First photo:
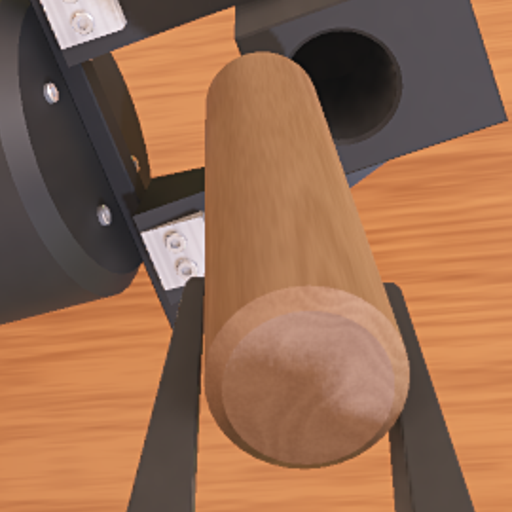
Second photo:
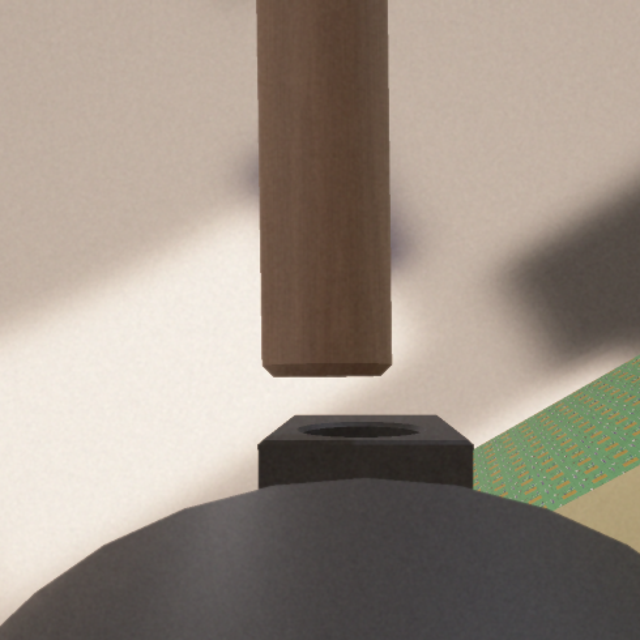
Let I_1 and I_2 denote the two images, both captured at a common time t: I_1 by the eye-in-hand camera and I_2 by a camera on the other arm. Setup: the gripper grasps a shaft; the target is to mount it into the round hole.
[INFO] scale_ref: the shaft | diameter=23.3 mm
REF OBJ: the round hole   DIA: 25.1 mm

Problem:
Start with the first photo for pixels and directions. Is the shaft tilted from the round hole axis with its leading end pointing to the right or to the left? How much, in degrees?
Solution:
Left, 2.3°

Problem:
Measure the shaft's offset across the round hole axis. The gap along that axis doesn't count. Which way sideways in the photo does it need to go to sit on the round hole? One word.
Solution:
right

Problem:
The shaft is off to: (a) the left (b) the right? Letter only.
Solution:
a

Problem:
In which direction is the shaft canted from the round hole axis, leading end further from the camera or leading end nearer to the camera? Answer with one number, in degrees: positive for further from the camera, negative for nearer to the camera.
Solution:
1.2

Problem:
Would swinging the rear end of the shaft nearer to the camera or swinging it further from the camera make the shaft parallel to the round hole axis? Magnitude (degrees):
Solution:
Further, 1.2°
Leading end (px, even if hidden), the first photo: (260, 103)
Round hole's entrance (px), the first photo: (340, 87)
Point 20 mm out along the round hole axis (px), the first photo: (348, 116)
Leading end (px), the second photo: (327, 376)
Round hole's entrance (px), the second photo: (361, 428)
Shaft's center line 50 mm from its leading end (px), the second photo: (323, 97)
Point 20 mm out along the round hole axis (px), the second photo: (361, 333)
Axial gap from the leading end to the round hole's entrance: 11.4 mm
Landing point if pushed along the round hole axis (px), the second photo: (327, 439)
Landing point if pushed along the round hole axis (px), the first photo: (260, 87)
